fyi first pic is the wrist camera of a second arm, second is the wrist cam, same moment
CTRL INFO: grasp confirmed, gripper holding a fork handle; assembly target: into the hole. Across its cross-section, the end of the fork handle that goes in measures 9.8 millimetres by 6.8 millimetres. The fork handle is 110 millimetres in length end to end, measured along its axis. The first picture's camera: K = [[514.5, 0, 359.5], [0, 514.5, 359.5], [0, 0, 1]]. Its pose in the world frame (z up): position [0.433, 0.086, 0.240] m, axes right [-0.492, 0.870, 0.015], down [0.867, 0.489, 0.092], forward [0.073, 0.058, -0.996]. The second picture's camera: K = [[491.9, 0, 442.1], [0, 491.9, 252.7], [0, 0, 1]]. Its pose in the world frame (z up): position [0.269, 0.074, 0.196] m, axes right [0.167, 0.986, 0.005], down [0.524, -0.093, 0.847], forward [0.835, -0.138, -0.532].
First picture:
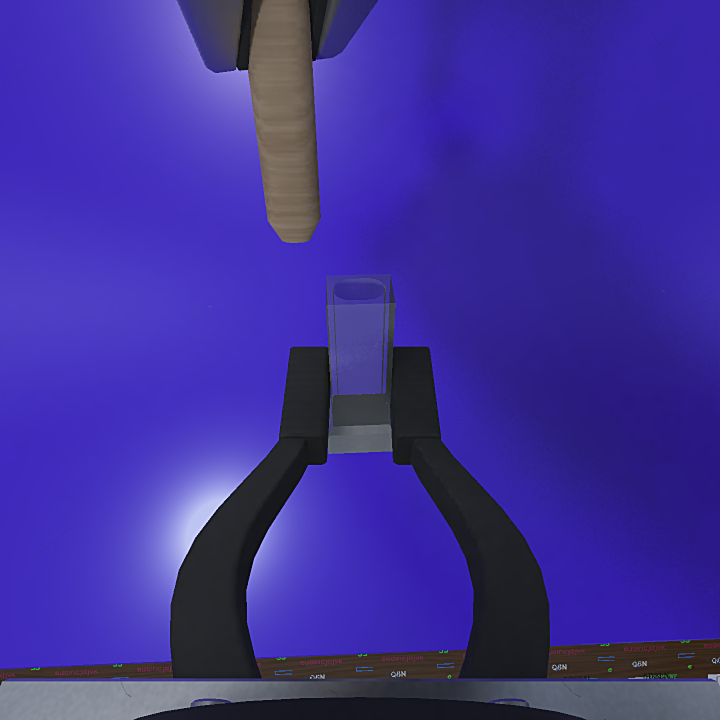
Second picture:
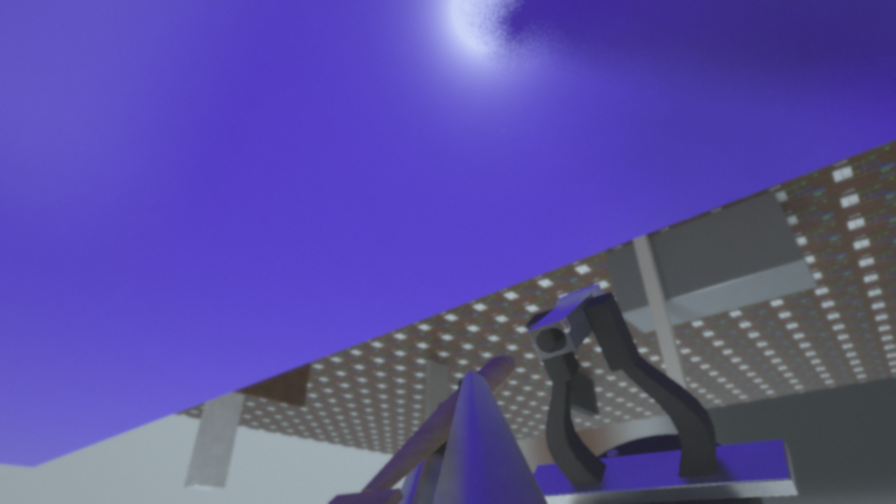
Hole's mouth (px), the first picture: (359, 288)
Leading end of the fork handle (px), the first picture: (296, 237)
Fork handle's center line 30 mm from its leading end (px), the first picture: (279, 57)
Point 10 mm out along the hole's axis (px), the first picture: (359, 245)
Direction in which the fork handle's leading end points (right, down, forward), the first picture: [0.00, 0.73, 0.68]
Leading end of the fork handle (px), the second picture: (506, 361)
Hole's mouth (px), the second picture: (550, 340)
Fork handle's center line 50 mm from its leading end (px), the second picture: (425, 441)
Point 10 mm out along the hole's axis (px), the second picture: (540, 350)
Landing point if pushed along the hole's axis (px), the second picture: (520, 349)
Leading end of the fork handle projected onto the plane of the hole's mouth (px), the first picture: (301, 290)
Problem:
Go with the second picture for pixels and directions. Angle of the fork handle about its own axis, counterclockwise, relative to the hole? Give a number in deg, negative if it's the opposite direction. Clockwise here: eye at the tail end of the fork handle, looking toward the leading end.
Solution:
-2
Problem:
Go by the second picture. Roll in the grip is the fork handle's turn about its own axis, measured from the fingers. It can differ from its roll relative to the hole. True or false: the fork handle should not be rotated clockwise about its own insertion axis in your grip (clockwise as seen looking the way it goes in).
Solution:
True
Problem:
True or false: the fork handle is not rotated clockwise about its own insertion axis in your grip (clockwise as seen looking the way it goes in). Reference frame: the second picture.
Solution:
False
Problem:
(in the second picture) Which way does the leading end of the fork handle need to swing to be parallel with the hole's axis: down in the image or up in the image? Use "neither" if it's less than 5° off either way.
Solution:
neither
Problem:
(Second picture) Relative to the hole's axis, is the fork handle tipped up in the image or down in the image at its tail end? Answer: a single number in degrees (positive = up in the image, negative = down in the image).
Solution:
-1
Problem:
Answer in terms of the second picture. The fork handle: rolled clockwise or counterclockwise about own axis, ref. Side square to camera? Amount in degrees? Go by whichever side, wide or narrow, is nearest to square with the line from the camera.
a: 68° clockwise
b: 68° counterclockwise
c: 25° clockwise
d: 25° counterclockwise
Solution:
c
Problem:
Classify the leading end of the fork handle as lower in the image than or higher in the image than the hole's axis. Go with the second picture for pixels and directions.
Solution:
Lower
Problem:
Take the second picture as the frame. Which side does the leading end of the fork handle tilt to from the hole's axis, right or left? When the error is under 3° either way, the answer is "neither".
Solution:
neither
